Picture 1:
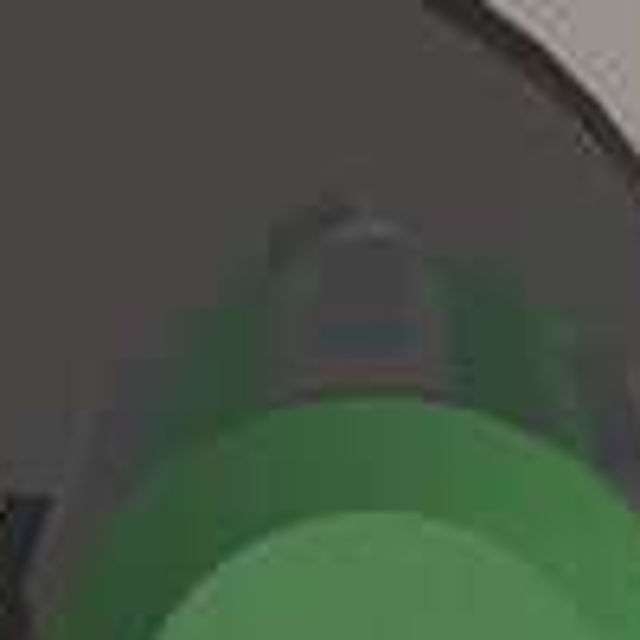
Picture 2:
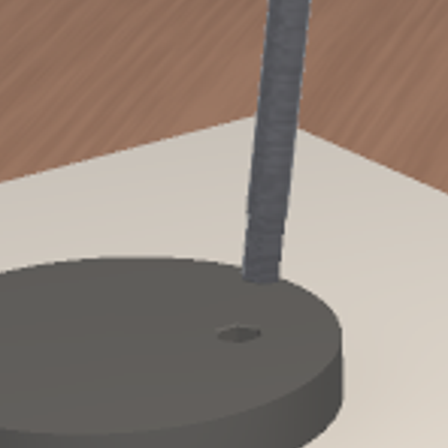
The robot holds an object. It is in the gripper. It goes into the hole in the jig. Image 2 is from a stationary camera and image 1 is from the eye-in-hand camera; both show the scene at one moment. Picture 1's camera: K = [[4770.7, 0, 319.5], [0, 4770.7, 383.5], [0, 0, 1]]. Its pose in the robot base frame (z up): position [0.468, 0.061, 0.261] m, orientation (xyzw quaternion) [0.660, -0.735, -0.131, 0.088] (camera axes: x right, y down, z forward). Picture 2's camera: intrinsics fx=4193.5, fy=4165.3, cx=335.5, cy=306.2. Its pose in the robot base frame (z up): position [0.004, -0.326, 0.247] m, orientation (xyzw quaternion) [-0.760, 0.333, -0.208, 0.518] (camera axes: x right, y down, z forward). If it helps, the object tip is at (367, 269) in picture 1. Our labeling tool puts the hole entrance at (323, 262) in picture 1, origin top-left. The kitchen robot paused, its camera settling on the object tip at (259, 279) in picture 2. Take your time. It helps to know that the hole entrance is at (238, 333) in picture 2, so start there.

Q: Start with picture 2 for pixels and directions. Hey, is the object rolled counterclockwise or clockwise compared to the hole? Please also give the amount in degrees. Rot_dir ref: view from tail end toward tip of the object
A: Clockwise, 1 deg
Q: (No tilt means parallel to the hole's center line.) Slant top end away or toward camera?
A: toward
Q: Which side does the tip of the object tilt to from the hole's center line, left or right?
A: Left
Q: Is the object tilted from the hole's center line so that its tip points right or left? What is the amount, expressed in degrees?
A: Left, 8 deg
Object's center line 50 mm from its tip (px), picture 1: (370, 438)
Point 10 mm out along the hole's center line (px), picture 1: (315, 317)
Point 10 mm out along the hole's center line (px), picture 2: (235, 269)
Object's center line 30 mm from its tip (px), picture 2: (281, 80)
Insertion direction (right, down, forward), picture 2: [0.03, 0.93, 0.38]
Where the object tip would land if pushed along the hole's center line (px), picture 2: (261, 334)
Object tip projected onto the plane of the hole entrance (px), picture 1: (372, 223)
